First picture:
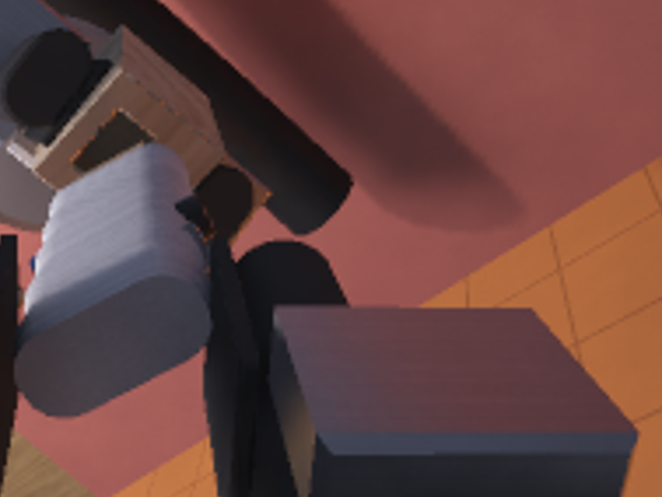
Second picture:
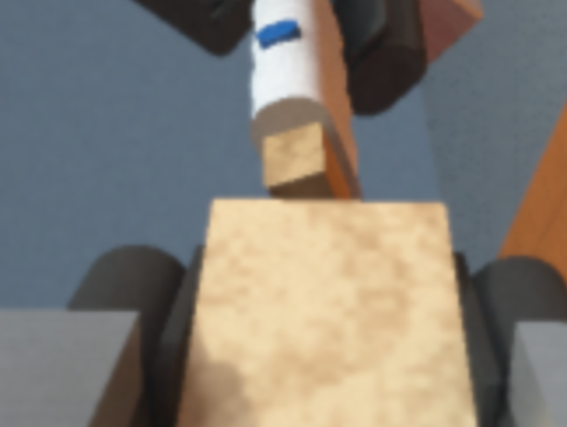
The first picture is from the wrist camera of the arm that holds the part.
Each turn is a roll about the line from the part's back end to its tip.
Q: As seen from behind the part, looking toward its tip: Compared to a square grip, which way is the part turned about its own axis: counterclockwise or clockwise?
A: counterclockwise

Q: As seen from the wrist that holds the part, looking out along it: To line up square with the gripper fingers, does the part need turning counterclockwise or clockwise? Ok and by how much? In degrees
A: clockwise, 31°
